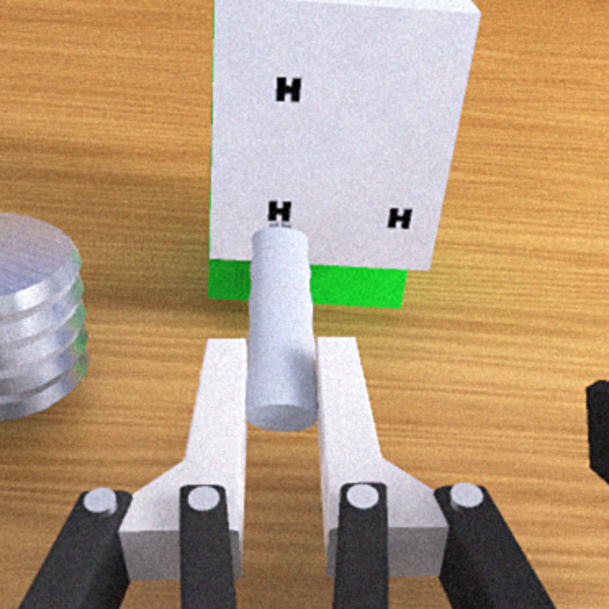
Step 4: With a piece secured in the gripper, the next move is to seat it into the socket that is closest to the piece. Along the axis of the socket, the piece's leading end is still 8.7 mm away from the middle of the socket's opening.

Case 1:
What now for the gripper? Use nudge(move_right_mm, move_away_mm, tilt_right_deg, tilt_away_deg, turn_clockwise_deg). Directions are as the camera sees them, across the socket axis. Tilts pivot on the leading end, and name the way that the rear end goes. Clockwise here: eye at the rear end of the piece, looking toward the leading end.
nudge(0.0, 0.0, 0, 0, 0)
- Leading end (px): [279, 227]
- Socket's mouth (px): [279, 211]
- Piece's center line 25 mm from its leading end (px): [280, 279]
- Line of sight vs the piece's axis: 27 deg
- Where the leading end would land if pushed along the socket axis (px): [279, 211]
